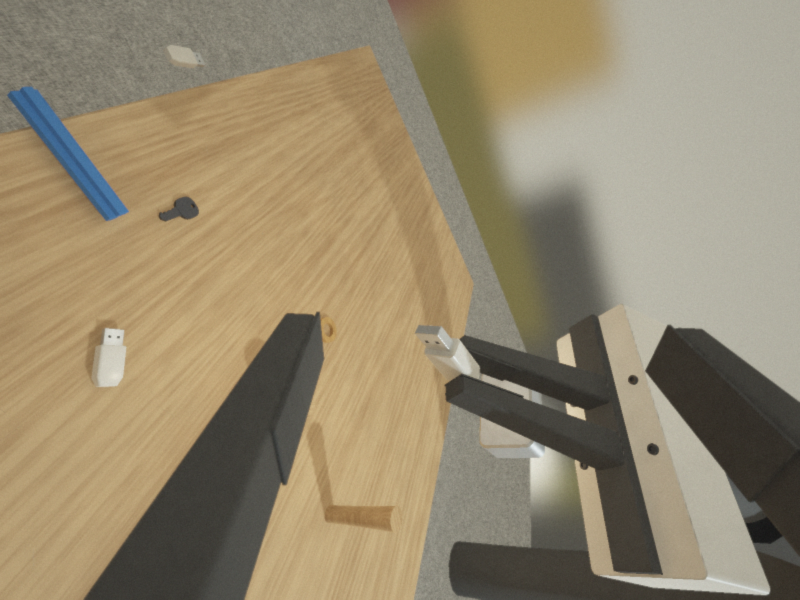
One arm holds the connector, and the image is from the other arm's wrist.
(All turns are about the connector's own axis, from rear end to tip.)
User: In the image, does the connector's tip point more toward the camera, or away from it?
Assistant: toward
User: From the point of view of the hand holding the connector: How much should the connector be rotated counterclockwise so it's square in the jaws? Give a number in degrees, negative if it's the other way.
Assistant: -17
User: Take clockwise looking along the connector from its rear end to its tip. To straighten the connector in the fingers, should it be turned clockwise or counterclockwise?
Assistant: clockwise
